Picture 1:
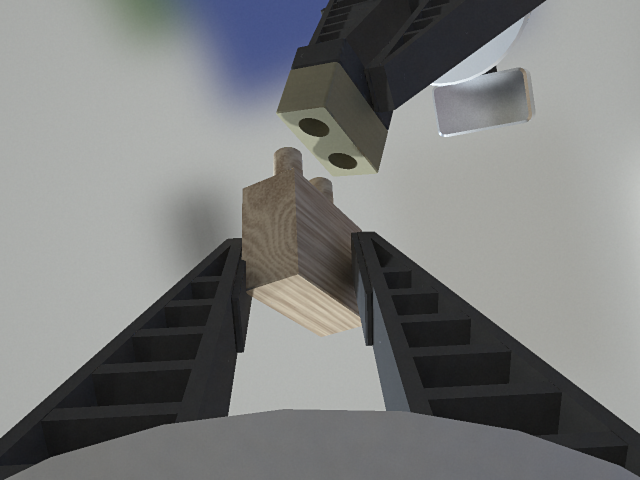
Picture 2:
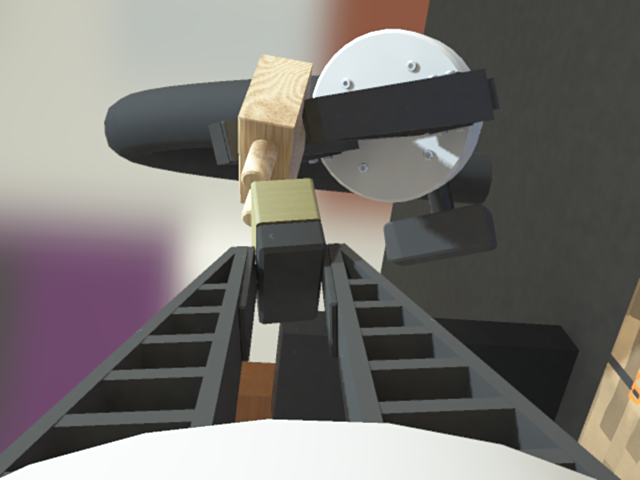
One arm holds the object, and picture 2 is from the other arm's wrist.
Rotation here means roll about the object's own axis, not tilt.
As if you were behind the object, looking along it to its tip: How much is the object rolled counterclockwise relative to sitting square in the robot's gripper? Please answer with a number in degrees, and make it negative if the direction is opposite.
30
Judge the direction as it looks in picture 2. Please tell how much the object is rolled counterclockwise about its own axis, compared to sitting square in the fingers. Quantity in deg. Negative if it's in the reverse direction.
-30
